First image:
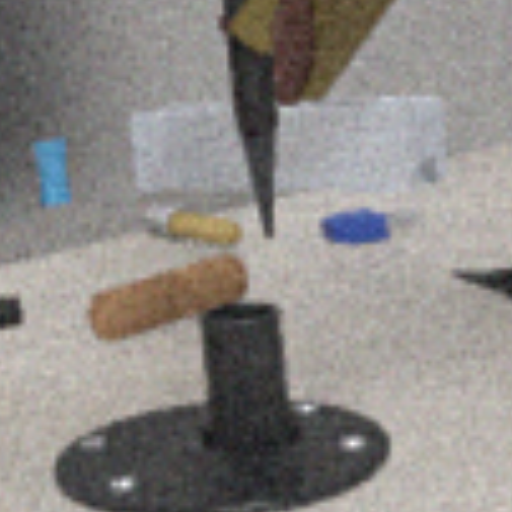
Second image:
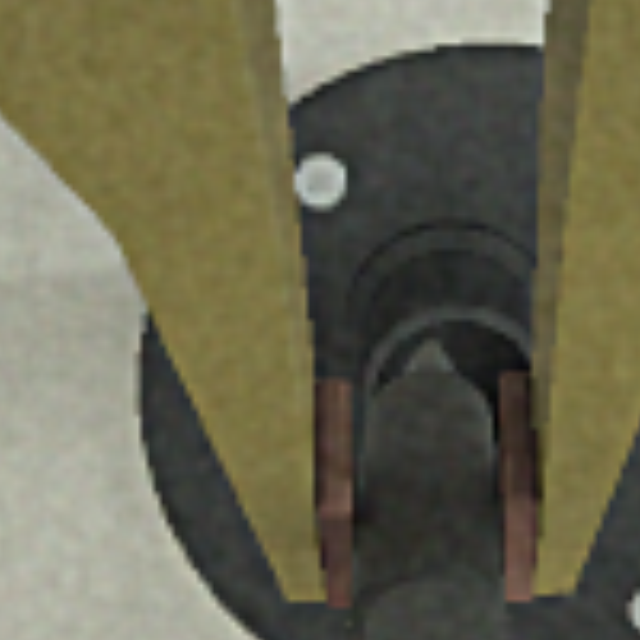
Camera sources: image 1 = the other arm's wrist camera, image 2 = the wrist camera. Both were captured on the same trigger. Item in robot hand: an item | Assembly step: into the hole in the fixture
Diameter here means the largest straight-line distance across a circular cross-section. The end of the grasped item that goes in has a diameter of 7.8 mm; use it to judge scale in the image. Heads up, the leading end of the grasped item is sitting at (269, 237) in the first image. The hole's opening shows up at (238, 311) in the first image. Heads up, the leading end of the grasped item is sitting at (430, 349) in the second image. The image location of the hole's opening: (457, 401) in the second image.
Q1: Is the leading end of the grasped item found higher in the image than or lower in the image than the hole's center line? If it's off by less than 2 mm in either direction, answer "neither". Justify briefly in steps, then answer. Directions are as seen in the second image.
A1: Tip at (430, 349), hole at (457, 401)
Gap along the axis ≈ 14.4 mm
Pushed straight in, it lands at (427, 308)
Its miss has a component of 93.3 px up in the image
Scale that way ≈ 10.89 px/mm
Offset = 93.3 / 10.89 = 8.6 mm
Answer: higher
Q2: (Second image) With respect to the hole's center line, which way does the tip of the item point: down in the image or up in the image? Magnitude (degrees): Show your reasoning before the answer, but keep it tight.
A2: Tip at (430, 349)
50 mm back along its center line: (428, 547)
If it were straight, that would be at (441, 547)
The difference has a component of 0.6 px up in the image
At about 14.76 px/mm, that's 0.6 / 14.76 = 0.0 mm
Its back end leans asin(0.0 / 50) = 0° that way
Answer: 0 degrees
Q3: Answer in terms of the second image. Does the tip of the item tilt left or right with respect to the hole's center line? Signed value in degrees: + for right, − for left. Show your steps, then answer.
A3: Tip at (430, 349)
50 mm back along its center line: (428, 547)
If it were straight, that would be at (441, 547)
The difference has a component of 12.9 px left
At about 15.63 px/mm, that's 12.9 / 15.63 = 0.8 mm
Its back end leans asin(0.8 / 50) = 1° that way, so its tip points right
Answer: 1
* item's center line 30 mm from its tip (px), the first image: (254, 99)
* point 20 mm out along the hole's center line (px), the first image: (229, 219)
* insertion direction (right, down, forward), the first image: [0.11, 0.99, 0.06]
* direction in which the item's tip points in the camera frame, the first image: [0.11, 0.99, 0.05]
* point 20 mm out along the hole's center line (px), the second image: (463, 467)
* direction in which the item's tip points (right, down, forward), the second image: [-0.03, -0.31, 0.95]
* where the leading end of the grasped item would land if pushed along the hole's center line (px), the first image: (275, 303)
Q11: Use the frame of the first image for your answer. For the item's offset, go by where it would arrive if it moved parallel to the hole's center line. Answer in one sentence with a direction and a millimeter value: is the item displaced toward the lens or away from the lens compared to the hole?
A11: It is displaced 4.0 mm away from the lens.
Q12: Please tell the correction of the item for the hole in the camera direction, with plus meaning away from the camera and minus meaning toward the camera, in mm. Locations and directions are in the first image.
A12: -4.0 mm
